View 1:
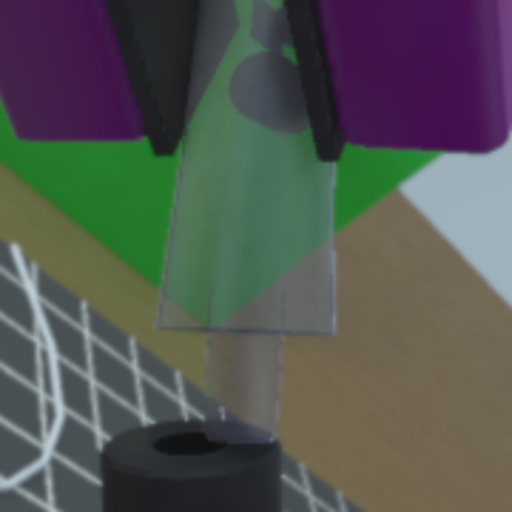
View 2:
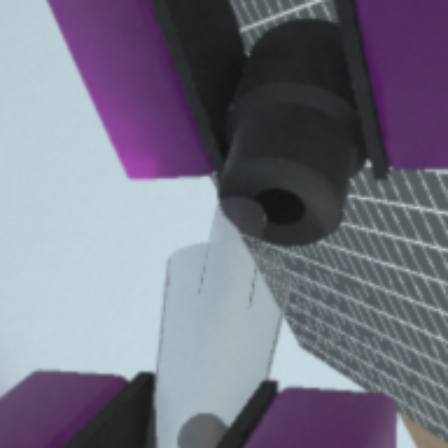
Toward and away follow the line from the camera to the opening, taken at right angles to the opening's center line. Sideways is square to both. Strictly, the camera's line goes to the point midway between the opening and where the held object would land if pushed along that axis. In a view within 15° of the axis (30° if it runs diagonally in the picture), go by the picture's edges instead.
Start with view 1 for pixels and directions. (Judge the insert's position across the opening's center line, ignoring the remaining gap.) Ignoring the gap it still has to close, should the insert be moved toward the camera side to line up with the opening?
No
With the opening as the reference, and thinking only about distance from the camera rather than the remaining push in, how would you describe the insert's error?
Closer to the camera than the target
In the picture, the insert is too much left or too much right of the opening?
Too much right
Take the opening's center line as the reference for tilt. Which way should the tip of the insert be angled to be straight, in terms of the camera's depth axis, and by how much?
Away from the camera, 10.9°
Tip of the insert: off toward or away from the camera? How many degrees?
Toward, 10.9°
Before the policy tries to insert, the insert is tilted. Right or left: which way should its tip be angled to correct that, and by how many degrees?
Right, 3.3 degrees
